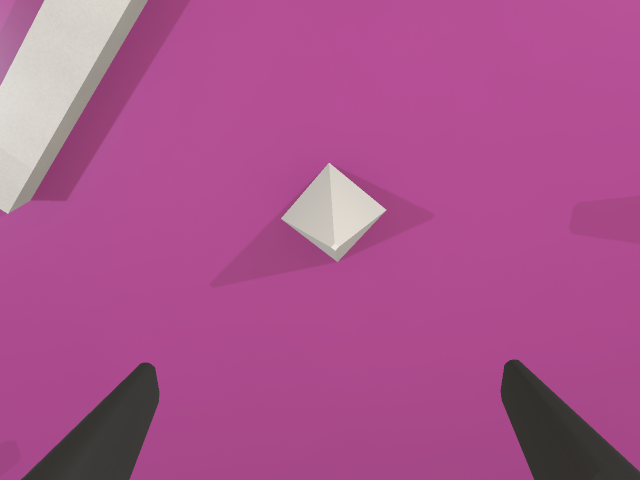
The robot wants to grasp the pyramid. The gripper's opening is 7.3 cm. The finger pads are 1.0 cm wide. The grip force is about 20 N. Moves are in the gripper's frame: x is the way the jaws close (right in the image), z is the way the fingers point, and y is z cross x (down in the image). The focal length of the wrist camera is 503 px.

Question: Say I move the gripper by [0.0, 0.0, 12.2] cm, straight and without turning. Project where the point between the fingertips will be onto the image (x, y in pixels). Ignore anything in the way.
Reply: [326, 198]

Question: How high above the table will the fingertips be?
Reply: -1.8 cm

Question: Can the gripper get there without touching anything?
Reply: No.
